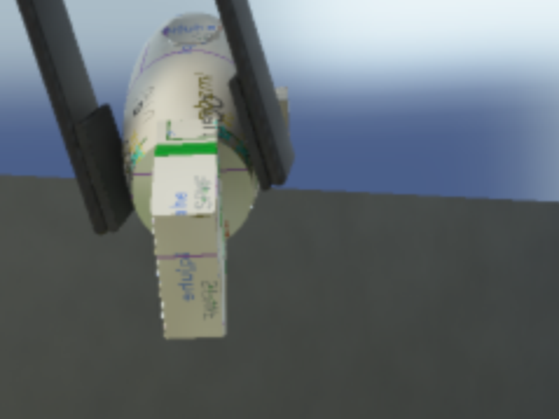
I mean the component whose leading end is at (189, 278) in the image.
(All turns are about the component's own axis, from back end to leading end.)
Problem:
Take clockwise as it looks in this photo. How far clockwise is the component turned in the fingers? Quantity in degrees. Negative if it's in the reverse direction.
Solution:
16
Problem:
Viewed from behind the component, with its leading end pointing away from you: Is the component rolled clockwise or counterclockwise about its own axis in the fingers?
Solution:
counterclockwise
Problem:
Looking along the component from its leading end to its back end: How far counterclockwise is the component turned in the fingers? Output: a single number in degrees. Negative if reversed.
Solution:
-16
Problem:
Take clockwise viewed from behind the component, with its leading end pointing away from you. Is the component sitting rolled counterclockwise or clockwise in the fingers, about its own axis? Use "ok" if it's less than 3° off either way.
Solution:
counterclockwise
